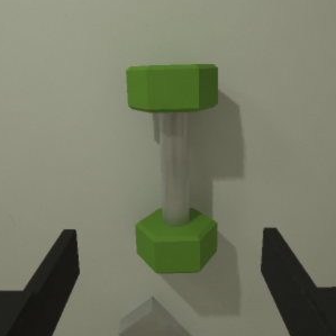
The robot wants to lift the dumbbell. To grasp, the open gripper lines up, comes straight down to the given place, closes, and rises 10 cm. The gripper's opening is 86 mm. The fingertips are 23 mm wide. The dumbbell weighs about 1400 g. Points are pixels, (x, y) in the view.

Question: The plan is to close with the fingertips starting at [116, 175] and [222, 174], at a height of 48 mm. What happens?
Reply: The fingers miss it, and close on air.
